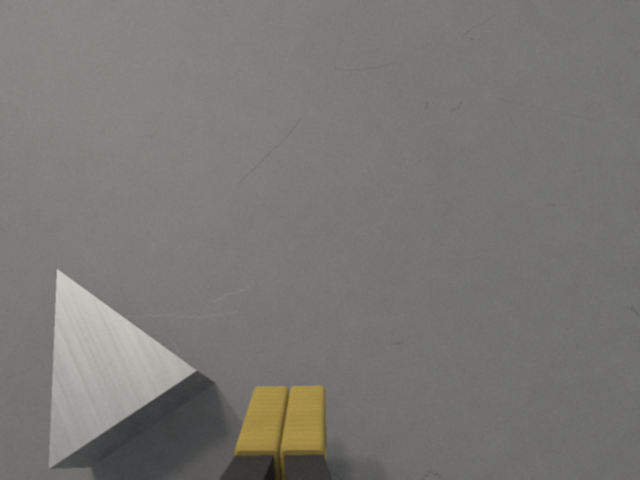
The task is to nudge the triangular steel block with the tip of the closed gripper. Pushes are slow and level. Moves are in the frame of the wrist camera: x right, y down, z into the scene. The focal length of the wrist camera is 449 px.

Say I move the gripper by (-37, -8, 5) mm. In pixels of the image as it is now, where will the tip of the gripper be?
(140, 371)

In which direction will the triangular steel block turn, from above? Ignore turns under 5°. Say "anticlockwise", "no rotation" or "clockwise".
anticlockwise
